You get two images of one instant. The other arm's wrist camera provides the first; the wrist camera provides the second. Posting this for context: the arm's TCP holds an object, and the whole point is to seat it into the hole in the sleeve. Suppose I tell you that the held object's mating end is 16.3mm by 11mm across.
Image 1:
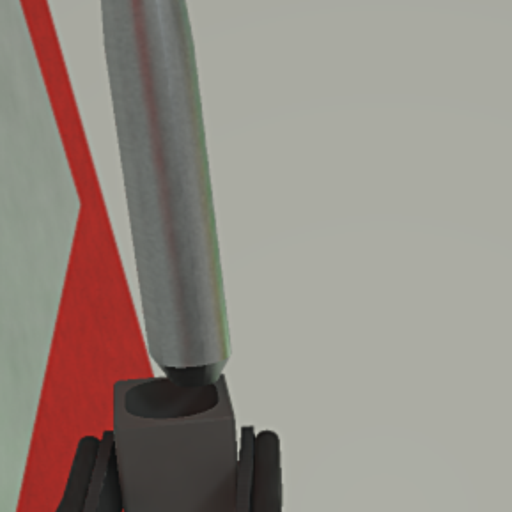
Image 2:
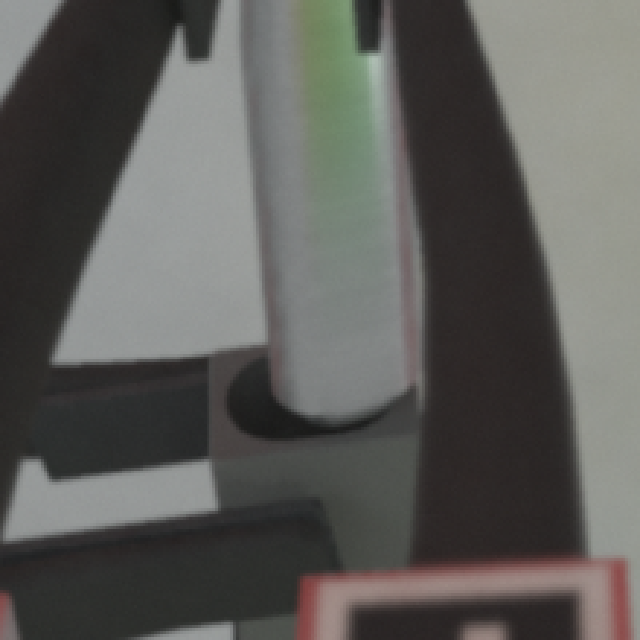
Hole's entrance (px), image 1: (171, 397)
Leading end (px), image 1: (193, 378)
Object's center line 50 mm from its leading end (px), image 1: (146, 28)
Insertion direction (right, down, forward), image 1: [0.03, 0.91, 0.40]
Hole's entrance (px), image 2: (313, 390)
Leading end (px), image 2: (349, 399)
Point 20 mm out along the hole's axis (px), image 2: (296, 250)
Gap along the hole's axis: 1.5 mm
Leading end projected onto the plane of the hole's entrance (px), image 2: (350, 409)
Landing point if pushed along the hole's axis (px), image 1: (194, 387)
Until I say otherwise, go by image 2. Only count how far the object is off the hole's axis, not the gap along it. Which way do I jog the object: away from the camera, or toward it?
away
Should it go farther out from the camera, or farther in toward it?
Farther out from the camera, 3.7 mm.
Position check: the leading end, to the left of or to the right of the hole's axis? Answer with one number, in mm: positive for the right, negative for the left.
+3.6
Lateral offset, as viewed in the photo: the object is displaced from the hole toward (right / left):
Right
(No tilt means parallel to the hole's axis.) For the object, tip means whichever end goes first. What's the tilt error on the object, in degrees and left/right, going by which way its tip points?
2° left
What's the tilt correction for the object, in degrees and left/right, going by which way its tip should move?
2° right
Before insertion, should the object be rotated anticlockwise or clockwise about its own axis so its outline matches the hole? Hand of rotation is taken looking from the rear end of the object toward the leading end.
Clockwise
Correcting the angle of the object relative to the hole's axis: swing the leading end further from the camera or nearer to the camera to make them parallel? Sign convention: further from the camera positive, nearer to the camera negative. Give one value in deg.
+2
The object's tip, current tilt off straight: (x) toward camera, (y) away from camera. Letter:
x
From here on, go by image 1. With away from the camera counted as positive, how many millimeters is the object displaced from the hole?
3.8 mm
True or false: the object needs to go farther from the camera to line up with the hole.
False
